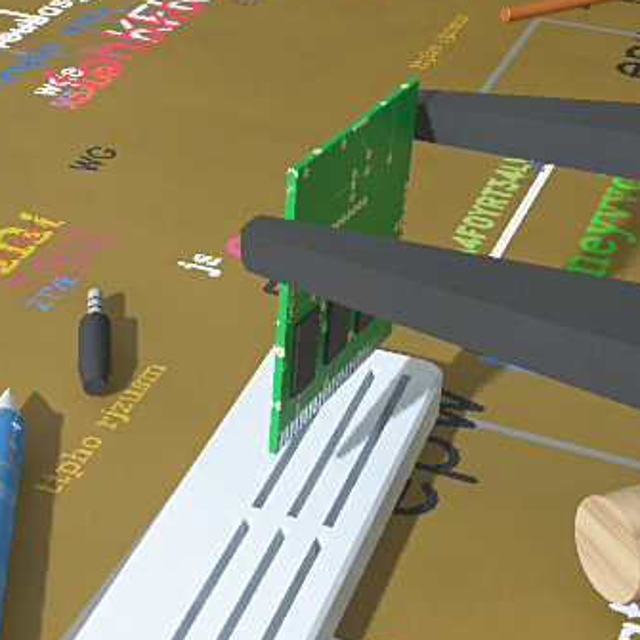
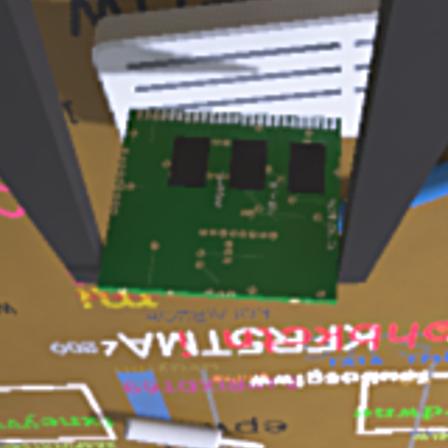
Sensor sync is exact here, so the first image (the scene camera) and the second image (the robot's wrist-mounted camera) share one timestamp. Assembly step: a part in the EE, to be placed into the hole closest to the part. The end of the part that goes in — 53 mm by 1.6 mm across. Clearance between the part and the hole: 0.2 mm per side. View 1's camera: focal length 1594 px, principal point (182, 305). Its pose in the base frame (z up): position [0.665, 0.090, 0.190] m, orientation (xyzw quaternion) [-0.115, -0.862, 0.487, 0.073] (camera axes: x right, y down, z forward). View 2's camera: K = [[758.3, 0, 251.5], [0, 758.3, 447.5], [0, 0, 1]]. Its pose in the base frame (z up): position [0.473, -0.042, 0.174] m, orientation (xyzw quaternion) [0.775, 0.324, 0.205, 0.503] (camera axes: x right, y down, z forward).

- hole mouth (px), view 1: (336, 437)
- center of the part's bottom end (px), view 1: (333, 389)
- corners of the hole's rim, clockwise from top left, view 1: (370, 367), (379, 369), (297, 517), (286, 514)
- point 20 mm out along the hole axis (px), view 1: (343, 349)
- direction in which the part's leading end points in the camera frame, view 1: [-0.04, 0.88, 0.46]
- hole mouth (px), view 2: (235, 79)
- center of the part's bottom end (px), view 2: (235, 114)
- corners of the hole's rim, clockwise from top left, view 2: (133, 86), (339, 65), (340, 72), (135, 92)
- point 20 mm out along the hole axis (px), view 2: (234, 138)
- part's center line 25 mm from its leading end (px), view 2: (227, 192)
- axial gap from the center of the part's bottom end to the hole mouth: 11 mm
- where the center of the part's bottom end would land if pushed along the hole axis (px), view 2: (235, 83)
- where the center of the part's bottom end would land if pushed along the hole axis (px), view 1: (330, 435)
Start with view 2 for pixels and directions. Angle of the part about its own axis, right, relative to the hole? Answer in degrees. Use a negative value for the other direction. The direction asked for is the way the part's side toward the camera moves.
7.0
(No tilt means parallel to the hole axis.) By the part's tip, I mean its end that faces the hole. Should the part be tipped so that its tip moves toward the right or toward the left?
Its tip should move toward the left.
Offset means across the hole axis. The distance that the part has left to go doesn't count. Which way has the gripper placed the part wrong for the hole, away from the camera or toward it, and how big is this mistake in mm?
Away from the camera, 1 mm.
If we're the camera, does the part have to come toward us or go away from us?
toward us
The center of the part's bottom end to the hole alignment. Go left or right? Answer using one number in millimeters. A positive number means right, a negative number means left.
0
